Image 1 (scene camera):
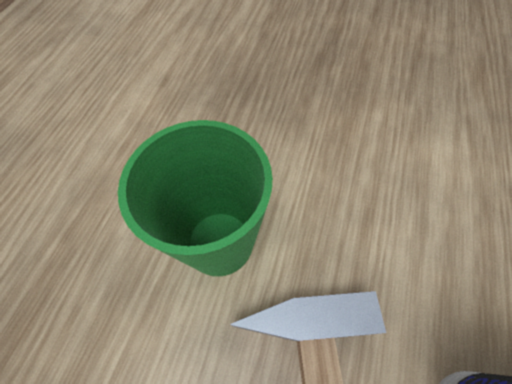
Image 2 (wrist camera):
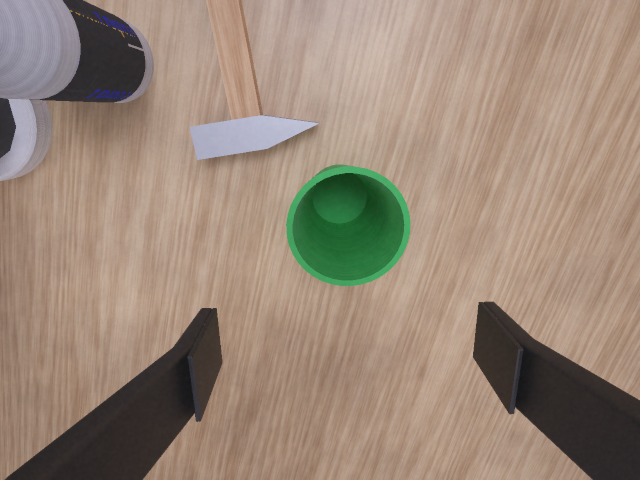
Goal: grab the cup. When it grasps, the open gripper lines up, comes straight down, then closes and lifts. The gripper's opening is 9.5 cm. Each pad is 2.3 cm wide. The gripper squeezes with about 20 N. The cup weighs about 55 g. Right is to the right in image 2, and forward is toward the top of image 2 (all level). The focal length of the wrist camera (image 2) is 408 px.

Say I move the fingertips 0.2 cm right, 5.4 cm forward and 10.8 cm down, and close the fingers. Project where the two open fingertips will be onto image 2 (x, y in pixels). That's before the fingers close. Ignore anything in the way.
[257, 157] and [419, 153]

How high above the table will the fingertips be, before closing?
6.3 cm

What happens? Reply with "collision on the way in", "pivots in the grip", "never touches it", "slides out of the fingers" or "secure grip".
slides out of the fingers

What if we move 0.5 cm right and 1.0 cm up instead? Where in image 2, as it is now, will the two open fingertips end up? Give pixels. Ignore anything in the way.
[227, 350] and [499, 344]

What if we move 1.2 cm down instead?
[226, 320] and [464, 314]

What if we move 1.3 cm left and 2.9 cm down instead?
[204, 301] and [421, 296]

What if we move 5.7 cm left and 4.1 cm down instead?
[117, 290] and [321, 285]
